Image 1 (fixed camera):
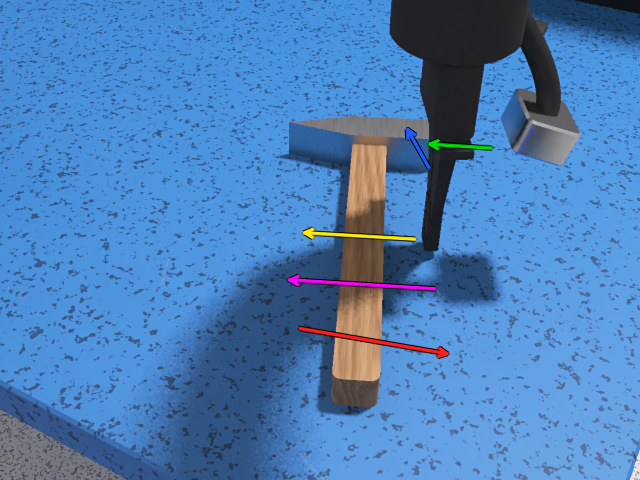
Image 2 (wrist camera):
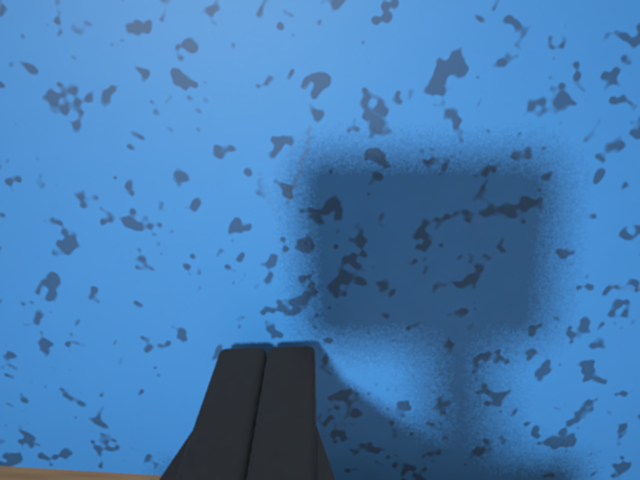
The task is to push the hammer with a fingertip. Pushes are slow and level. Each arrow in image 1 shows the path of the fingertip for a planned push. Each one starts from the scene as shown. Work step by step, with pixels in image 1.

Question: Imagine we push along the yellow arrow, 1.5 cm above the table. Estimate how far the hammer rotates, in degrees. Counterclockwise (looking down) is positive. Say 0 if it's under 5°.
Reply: Center of mass: [373, 154]
Path: [414, 239] to [304, 232]
Looking along the push, its line passes 10.2 cm left of the center of mass.
Pushing on the left turns it clockwise.
Answer: -28

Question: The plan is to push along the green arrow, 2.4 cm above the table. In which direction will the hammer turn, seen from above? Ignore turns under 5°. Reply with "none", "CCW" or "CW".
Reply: Center of mass: [373, 154]
Path: [491, 148] to [429, 144]
Looking along the push, its line passes 0.3 cm right of the center of mass.
That leaves almost no lever to turn it.
Answer: none
